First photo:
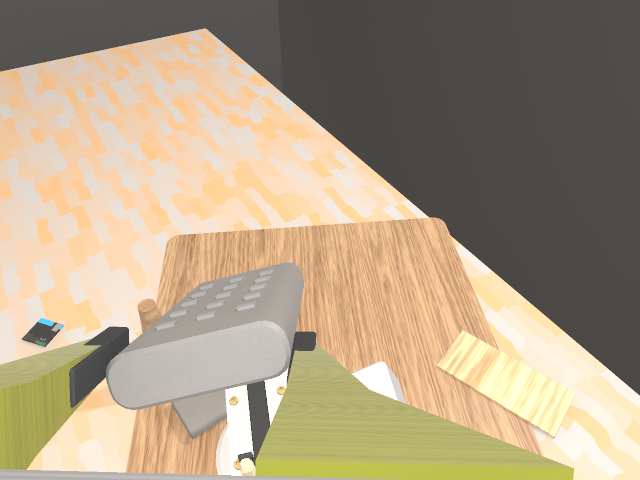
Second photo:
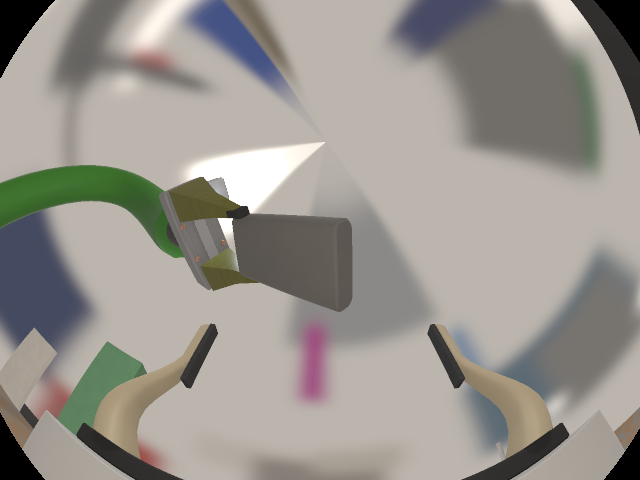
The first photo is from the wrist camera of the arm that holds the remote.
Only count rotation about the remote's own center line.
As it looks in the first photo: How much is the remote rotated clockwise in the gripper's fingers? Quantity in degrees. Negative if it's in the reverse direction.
-15.1
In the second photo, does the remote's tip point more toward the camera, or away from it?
Toward
